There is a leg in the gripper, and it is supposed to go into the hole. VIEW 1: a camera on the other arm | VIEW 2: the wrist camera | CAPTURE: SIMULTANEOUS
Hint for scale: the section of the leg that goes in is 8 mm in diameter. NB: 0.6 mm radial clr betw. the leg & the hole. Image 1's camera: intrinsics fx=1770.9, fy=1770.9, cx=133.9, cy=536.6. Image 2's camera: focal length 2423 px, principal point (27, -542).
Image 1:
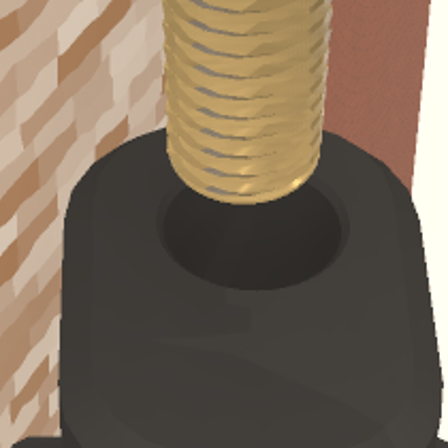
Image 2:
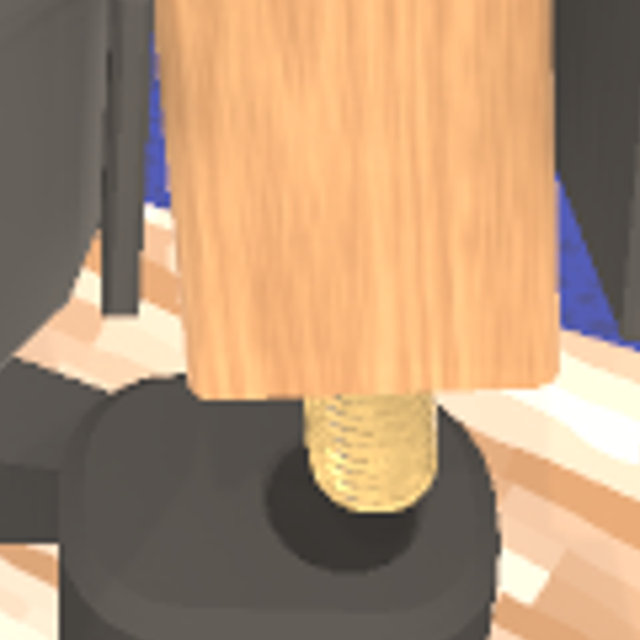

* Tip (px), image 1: (244, 150)
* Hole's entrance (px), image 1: (252, 222)
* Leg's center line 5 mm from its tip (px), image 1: (245, 76)
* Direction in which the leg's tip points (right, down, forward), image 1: [0.04, 0.53, 0.85]
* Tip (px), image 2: (373, 459)
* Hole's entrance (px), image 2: (342, 498)
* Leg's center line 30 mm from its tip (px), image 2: (352, 108)
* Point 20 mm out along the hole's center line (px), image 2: (361, 288)
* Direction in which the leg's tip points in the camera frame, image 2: [0.11, 0.85, 0.51]
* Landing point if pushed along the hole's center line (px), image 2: (370, 491)
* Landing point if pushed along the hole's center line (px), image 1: (241, 199)
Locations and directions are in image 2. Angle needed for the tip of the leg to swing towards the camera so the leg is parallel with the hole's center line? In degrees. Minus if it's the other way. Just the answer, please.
-1
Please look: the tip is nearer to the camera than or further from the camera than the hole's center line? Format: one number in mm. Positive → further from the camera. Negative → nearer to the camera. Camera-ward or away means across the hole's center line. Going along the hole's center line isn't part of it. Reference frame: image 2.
+0.8
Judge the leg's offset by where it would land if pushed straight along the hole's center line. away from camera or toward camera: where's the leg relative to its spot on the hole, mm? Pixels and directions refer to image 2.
away from camera, 0.8 mm
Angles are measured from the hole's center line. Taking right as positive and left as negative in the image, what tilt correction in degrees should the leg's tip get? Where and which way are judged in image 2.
-6°
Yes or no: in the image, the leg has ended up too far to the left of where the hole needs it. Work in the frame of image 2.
No
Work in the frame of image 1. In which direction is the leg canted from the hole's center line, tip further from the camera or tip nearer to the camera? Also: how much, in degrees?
Further, 6°
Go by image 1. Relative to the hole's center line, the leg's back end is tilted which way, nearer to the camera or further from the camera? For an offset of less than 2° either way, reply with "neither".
Nearer
